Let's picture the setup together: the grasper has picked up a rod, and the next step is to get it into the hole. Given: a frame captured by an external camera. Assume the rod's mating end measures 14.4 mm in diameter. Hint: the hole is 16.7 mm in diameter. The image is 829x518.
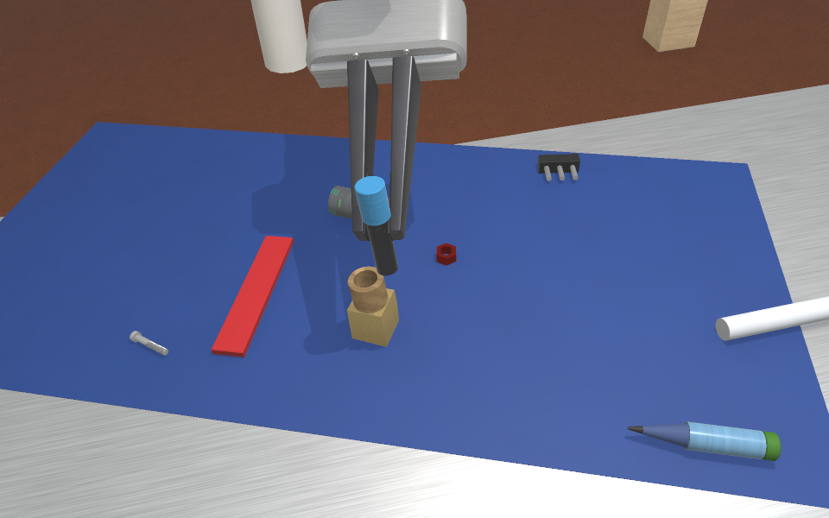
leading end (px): [387, 268]
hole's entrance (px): [365, 278]
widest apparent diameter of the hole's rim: 24 px
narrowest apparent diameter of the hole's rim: 17 px
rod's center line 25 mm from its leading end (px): [381, 240]
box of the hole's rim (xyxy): [353, 270, 377, 287]
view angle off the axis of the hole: 46°
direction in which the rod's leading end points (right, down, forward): [0.12, 0.72, 0.68]
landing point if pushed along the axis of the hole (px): [389, 279]
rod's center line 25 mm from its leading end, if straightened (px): [381, 240]
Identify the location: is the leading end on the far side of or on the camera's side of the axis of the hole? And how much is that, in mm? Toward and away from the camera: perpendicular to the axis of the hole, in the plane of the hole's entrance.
6 mm to the camera's side
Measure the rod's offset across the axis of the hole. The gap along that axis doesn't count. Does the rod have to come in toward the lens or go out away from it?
out
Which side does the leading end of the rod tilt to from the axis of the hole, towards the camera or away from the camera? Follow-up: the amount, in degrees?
0°
